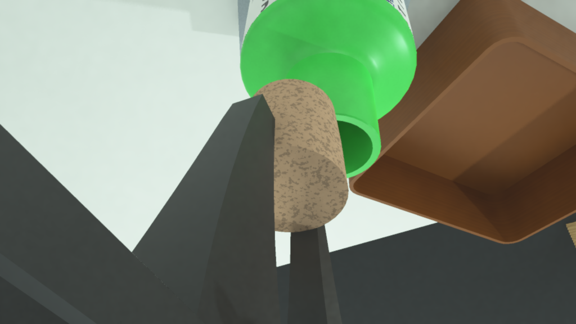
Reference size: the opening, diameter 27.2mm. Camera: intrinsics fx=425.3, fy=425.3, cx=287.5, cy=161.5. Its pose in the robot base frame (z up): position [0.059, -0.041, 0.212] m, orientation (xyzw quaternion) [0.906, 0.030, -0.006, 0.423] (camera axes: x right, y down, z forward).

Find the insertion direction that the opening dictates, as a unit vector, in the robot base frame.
[0.00, 0.00, -1.00]
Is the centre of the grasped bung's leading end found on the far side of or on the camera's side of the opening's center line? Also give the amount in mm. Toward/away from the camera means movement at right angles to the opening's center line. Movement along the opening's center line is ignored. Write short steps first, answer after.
Leading end at (291, 116), opening at (329, 150)
Gap along the axis ≈ 6.3 mm
Pushed straight in, it lands at (291, 101)
Its miss has a component of 49.3 px towards the camera
Scale that way ≈ 2.34 px/mm
Offset = 49.3 / 2.34 = 21.1 mm
Answer: camera's side, 21.1 mm
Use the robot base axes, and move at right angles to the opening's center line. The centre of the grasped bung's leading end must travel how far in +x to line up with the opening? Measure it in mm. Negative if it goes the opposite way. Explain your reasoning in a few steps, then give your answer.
Move right ≈ 11.4 mm, along [1.00, 0.09, 0.00]
Move away from the camera ≈ 21.1 mm, along [0.09, -1.00, 0.00]
x: 11.4 × 1.0 + 21.1 × 0.09 = 13.3 mm
Answer: 13.3
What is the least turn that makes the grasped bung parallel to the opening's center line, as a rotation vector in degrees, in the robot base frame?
[7, 1, 0]
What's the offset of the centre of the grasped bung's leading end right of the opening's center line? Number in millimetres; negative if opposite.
-11.4
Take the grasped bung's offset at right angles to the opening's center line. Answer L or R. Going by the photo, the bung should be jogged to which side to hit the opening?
R
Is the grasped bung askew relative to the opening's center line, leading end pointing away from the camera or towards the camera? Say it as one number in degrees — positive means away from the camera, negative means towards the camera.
7
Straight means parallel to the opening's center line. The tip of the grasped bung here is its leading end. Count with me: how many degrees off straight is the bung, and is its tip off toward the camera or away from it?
7 degrees, away from the camera.
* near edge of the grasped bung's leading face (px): (289, 78)
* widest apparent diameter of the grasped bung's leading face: 87 px
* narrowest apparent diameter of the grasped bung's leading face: 70 px
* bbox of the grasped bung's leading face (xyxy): [248, 78, 334, 149]
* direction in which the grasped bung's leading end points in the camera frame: [0.05, -0.68, 0.74]
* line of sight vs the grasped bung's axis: 37°
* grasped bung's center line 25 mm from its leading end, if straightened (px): (287, 190)
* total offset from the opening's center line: 24.0 mm
